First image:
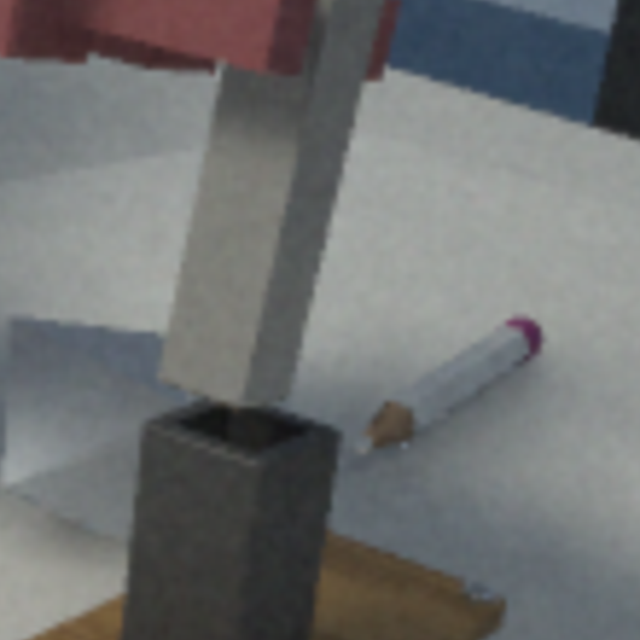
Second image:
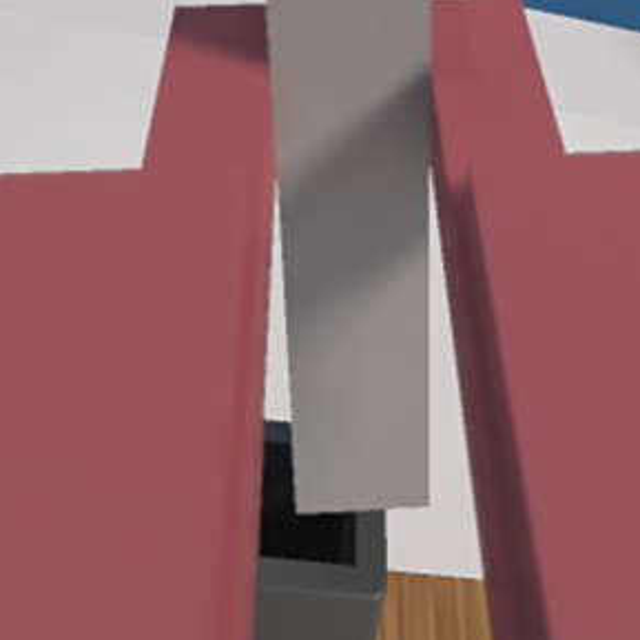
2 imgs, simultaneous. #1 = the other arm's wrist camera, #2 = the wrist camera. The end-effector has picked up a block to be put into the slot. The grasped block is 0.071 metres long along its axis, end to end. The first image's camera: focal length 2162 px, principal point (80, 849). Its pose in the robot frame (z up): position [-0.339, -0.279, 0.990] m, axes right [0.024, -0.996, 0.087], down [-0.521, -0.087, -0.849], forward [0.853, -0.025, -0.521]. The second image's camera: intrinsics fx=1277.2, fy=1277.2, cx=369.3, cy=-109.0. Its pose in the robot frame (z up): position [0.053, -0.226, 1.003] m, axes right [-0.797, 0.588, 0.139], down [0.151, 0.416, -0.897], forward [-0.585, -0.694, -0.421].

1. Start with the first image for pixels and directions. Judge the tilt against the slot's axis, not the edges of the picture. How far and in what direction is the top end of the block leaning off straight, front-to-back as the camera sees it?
7° away from the camera

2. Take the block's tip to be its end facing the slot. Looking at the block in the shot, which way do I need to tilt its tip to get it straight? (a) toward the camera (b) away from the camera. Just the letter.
b

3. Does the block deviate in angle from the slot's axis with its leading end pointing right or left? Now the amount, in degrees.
5° left

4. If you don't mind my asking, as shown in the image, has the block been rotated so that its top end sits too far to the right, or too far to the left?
Its top end sits 5° too far to the right.

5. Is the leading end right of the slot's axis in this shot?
No

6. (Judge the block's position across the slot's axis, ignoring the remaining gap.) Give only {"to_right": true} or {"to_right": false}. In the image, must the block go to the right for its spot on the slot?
{"to_right": true}

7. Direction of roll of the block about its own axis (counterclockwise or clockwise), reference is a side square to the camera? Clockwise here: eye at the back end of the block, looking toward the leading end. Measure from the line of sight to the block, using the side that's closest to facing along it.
Clockwise

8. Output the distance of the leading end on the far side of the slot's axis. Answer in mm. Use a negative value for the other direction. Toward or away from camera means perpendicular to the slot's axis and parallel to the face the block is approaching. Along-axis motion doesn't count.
-7

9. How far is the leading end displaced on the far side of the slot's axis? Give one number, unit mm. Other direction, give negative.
-7

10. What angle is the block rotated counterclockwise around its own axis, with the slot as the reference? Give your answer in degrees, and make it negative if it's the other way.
2

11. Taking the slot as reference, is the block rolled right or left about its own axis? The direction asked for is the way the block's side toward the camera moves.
Right

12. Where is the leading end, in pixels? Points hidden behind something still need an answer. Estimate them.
(222, 392)

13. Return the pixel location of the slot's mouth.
(243, 426)

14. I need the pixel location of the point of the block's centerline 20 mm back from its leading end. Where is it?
(252, 260)

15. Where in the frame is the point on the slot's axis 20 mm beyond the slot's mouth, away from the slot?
(260, 299)

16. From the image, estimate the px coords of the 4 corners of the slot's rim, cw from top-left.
(171, 423), (230, 400), (315, 429), (257, 453)

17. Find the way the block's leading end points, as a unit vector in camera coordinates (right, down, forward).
[-0.19, 0.89, 0.41]

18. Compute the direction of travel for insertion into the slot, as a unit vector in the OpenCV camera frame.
[-0.09, 0.85, 0.52]

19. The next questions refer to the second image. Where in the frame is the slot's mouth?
(289, 498)

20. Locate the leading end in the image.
(361, 460)

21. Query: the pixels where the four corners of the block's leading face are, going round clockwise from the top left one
(305, 418), (414, 413), (422, 506), (303, 511)

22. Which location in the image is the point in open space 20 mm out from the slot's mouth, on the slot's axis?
(309, 374)

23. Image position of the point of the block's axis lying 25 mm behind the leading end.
(356, 293)

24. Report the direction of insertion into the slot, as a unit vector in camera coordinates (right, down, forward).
[-0.14, 0.90, 0.42]

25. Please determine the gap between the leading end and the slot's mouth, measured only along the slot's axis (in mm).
7

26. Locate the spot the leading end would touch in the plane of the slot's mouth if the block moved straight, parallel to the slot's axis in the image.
(353, 503)

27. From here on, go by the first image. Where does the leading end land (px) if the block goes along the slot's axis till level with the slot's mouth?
(216, 438)

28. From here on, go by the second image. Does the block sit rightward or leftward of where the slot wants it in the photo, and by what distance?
Rightward, 8 mm

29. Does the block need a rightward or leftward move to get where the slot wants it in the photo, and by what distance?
Leftward, 8 mm

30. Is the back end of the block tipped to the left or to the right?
left

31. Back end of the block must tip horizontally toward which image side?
Right
